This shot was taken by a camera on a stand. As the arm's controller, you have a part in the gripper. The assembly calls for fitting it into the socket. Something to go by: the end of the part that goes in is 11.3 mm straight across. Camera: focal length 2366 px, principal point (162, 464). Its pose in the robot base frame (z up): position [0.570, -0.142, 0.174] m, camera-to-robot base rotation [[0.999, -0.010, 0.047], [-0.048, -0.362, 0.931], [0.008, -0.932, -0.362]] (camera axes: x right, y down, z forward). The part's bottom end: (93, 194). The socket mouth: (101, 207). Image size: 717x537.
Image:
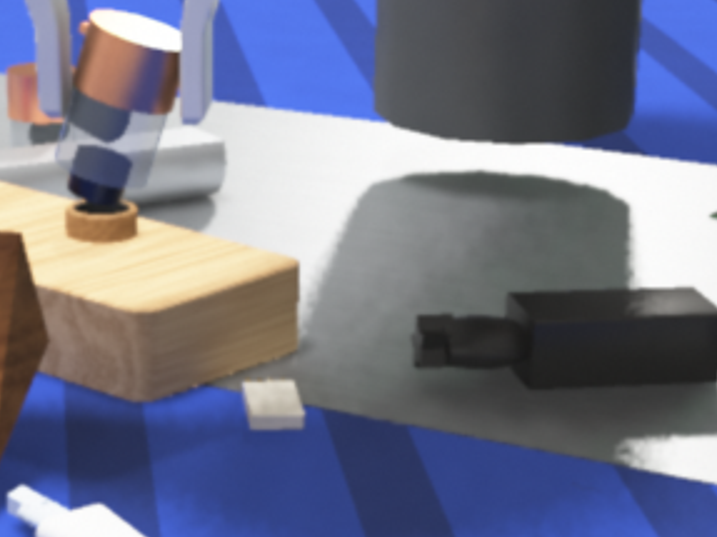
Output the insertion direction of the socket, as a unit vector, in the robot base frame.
[0.00, 0.00, -1.00]

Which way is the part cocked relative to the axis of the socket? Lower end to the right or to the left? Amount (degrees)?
16° left

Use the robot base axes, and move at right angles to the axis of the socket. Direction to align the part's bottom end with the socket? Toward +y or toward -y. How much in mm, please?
Can't tell exactly from this view: somewhere between 82.0 mm +y and 92.0 mm +y. A closer look or another angle would help.

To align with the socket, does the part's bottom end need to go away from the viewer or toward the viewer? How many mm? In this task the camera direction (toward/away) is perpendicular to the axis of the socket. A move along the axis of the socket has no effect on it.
Hard to tell from this view: somewhere between 82.0 mm away and 92.0 mm away. A closer look or another angle would help.

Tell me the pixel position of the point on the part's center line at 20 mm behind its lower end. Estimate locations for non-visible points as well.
(121, 99)

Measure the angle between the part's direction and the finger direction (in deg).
18

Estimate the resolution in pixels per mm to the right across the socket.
4.2

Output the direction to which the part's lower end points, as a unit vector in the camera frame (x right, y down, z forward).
[-0.28, 0.88, 0.39]

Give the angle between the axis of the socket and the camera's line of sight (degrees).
75

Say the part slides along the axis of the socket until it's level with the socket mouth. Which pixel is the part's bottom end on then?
(93, 324)

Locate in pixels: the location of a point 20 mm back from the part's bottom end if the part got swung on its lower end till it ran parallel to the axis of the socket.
(93, 94)

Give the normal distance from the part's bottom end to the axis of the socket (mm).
90.0
